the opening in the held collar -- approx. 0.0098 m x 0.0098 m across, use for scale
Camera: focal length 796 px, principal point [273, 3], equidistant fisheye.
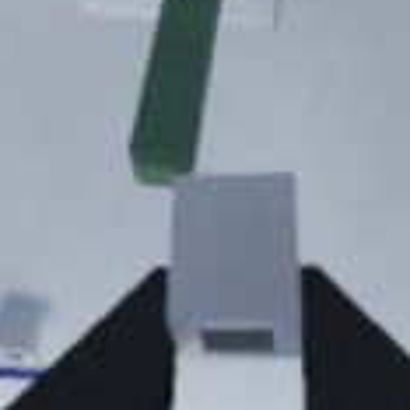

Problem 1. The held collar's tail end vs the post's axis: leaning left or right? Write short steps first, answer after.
Leading end at [238, 201]
20 mm back along its center line: [237, 328]
If it were straight, that would be at [223, 327]
The difference has a component of 14.1 px right
At about 7.39 px/mm, that's 14.1 / 7.39 = 1.9 mm
Its tail end leans asin(1.9 / 20) = 5° that way, so its leading end points left
Answer: right

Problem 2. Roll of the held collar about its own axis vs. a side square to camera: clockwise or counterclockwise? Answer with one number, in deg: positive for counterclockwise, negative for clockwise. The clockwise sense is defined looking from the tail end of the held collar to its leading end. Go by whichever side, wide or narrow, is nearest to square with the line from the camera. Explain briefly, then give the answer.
Across its leading end, its midline runs from [180, 202] to [295, 200]
Square to the camera, that would run from [180, 200] to [295, 201]
So it's rolled about 4° counterclockwise
Answer: 4
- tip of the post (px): [159, 177]
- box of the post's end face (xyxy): [137, 165, 179, 189]
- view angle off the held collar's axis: 61°
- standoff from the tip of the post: 2.6 mm
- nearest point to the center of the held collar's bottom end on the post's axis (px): [156, 192]
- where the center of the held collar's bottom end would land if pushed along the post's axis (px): [239, 186]
